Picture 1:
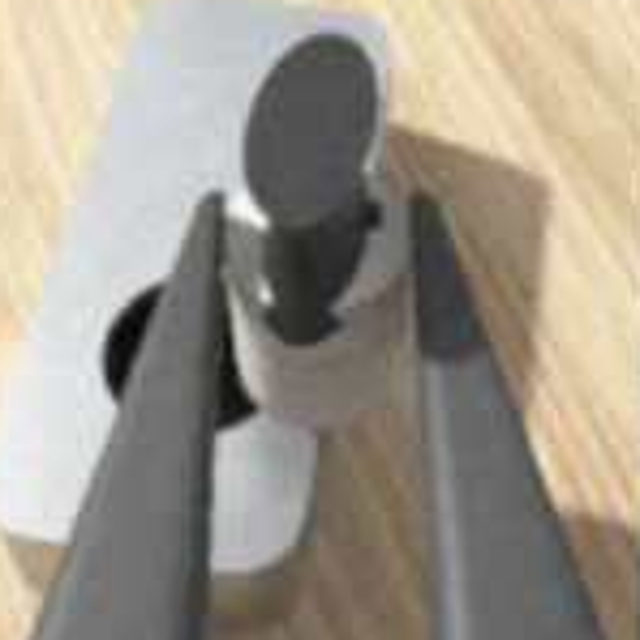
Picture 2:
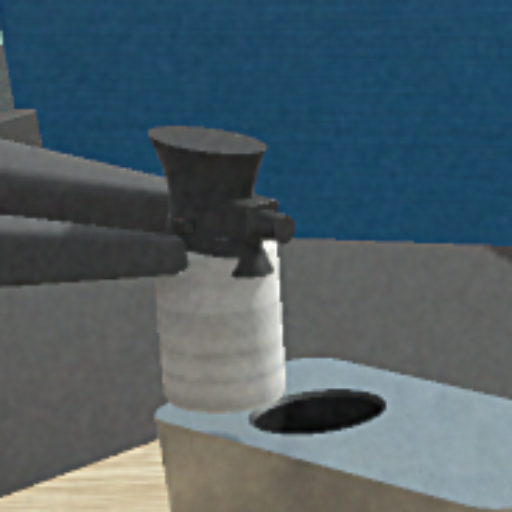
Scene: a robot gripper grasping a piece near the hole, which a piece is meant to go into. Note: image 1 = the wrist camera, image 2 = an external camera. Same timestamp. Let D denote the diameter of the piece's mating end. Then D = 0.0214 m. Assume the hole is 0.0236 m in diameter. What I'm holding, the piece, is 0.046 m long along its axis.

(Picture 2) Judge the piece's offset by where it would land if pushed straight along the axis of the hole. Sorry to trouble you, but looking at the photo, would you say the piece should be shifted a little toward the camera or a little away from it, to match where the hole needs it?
away
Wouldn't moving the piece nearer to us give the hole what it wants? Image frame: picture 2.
No
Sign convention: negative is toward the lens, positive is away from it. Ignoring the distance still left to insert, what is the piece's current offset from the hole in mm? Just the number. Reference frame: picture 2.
-9.4
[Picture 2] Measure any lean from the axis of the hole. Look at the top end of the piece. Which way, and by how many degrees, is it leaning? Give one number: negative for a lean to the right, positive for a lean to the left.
-4°
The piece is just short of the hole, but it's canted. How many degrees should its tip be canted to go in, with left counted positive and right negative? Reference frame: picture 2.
-4°
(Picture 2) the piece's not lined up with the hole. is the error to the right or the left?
to the left
